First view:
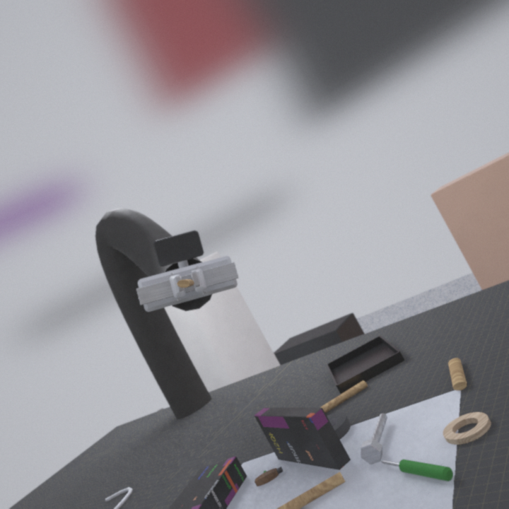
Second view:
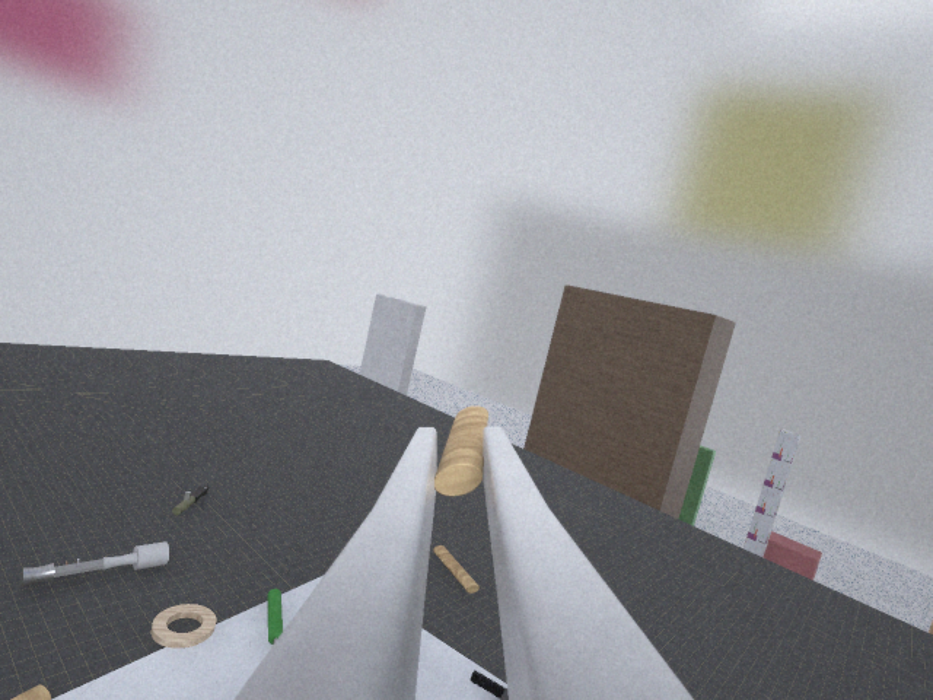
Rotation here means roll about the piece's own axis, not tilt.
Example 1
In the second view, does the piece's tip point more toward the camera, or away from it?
away
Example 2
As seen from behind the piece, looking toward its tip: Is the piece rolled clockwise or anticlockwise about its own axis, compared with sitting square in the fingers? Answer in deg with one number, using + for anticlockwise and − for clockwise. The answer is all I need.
+17
